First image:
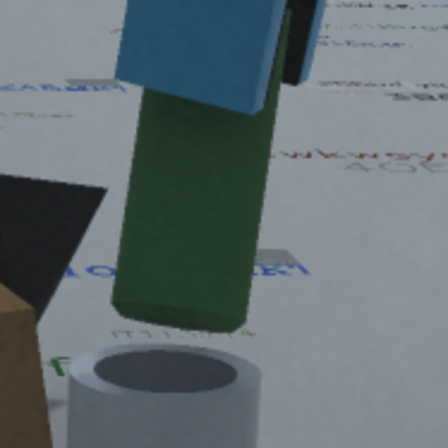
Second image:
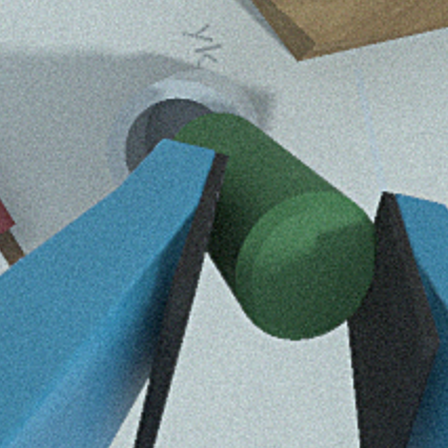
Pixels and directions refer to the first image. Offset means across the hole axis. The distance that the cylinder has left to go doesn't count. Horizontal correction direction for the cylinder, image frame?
left

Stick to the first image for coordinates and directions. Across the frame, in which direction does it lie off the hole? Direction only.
right

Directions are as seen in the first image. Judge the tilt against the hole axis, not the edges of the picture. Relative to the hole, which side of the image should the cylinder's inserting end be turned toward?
Right

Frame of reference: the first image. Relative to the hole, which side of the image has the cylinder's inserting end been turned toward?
Left

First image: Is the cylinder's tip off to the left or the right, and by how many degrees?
The left, 6°

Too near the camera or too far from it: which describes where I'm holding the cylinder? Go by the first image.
Too far from it.

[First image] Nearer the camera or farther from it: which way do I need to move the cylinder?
Nearer the camera.

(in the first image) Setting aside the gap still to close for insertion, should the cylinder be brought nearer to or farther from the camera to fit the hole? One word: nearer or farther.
nearer

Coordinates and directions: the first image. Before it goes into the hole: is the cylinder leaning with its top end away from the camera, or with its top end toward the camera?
away

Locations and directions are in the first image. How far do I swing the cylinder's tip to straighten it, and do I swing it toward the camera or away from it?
21°, away from the camera

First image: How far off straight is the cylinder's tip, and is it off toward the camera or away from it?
21°, toward the camera
